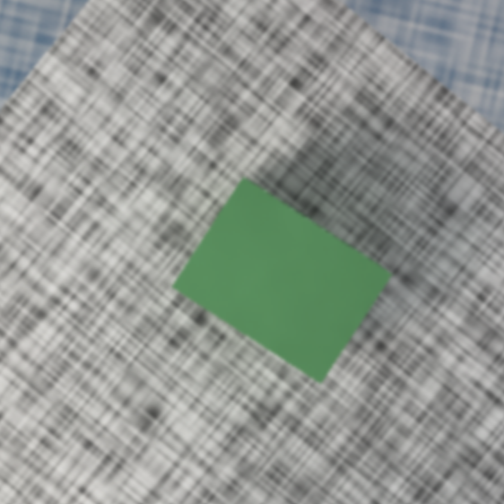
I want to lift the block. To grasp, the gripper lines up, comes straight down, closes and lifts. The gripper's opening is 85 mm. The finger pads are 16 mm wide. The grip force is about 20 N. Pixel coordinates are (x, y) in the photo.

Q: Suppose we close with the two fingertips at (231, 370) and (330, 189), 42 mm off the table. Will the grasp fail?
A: No.
